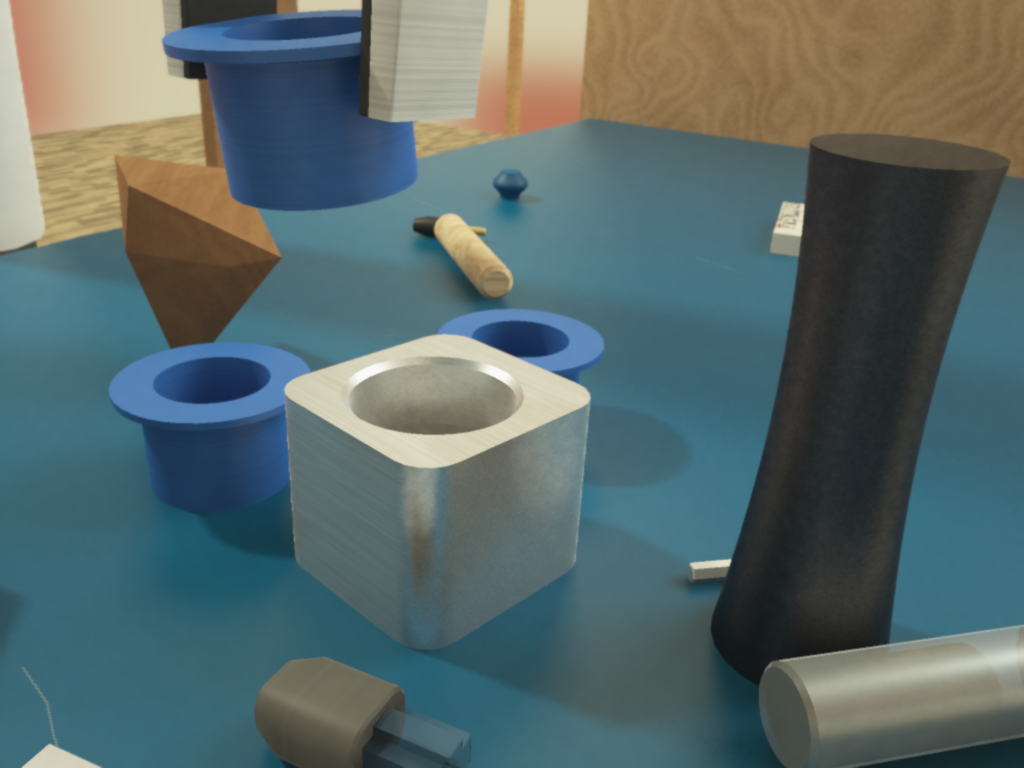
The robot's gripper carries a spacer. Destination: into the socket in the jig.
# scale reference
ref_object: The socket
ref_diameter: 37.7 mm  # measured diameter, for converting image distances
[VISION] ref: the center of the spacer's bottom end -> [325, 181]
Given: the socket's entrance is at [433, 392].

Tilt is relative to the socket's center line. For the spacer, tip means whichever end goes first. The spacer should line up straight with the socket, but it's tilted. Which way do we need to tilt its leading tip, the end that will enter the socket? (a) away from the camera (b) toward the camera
b
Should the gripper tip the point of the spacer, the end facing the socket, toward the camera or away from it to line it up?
Toward the camera
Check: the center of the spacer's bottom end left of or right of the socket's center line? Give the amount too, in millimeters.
left, 22.1 mm
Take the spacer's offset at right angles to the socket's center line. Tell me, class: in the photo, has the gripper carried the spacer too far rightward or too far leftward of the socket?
It has carried it too far leftward.
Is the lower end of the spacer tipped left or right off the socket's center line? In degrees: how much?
right, 6°
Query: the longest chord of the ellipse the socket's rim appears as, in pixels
169 px
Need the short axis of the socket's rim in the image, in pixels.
73 px
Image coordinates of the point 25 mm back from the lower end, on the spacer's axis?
[306, 51]
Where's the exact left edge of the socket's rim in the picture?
[348, 393]
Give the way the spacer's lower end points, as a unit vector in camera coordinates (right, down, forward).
[0.04, 0.87, 0.49]
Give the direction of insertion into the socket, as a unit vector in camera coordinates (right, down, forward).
[-0.05, 0.91, 0.42]
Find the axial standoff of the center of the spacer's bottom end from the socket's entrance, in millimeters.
46.4 mm
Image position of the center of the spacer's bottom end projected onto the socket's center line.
[435, 185]
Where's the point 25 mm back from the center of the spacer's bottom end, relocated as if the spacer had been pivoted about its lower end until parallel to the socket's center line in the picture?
[320, 49]
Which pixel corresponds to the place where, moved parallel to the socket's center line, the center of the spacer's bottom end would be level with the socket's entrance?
[333, 388]
